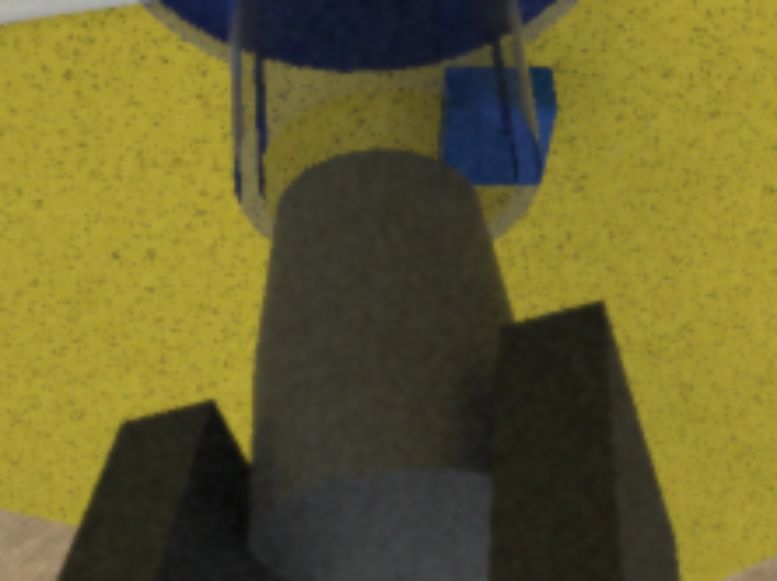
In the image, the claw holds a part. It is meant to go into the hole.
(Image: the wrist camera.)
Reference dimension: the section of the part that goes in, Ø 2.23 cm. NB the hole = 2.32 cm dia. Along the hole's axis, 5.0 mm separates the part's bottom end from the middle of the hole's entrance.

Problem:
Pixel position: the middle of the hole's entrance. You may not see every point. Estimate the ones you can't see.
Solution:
(389, 181)
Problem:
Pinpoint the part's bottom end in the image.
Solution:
(379, 217)
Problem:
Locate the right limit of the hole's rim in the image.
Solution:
(518, 173)
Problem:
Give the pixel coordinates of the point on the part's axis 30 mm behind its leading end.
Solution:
(402, 529)
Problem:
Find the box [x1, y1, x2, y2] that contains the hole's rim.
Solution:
[258, 89, 518, 259]
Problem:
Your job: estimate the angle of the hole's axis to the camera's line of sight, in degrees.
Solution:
51°
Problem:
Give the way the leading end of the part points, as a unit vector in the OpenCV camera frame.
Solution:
[-0.10, -0.90, 0.42]
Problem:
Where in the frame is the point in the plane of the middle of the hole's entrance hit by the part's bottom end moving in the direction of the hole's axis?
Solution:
(375, 172)
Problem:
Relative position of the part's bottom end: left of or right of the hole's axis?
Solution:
Left
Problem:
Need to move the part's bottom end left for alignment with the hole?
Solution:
No
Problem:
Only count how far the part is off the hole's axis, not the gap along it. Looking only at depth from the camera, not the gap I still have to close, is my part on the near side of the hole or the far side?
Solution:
It's on the near side.
